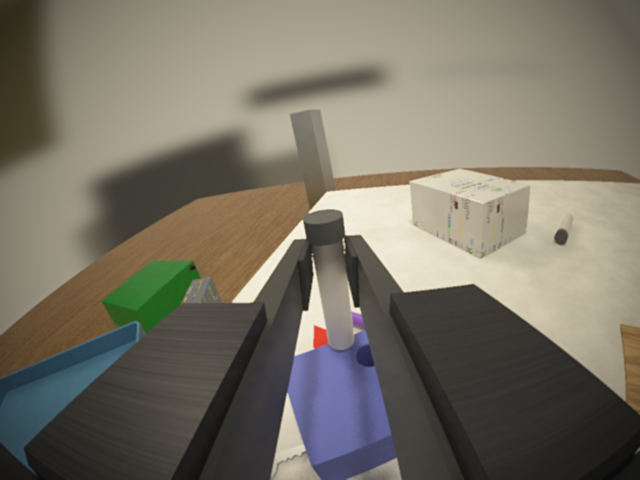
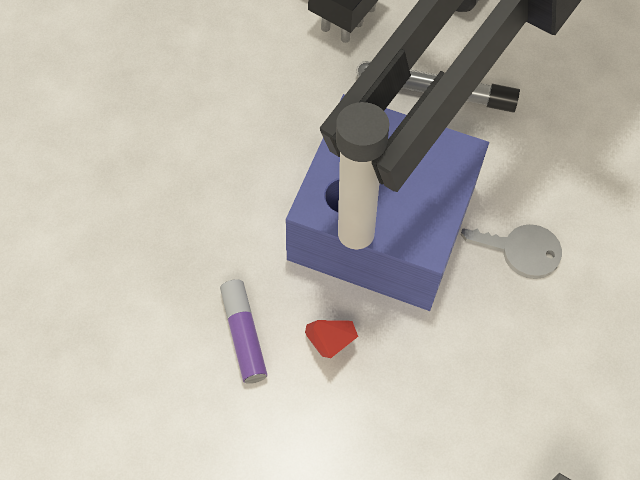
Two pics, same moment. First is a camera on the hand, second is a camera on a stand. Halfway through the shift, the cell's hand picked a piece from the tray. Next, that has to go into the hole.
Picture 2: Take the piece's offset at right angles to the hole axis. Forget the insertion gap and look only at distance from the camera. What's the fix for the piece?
Move it away from the camera.
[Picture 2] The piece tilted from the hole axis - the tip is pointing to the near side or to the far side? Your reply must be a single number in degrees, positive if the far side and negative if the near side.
-1
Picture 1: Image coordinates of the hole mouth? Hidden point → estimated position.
(370, 354)
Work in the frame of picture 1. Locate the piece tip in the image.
(341, 341)
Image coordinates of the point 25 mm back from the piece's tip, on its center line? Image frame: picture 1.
(336, 308)
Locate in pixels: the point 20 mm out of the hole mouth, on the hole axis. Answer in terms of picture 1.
(367, 328)
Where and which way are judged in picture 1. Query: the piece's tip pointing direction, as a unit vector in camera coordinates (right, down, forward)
[0.16, 0.89, 0.42]
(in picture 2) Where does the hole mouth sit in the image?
(345, 195)
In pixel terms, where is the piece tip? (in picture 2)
(356, 234)
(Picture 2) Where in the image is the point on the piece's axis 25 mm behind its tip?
(358, 202)
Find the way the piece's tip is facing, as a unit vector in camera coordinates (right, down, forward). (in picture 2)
[0.00, 0.48, 0.88]
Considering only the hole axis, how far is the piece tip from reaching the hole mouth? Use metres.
0.0013 m
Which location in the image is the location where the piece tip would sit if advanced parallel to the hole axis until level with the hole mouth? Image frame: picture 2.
(356, 235)
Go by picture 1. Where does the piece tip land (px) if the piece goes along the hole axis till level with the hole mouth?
(341, 343)
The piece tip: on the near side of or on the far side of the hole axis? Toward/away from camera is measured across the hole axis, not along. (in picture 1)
far side
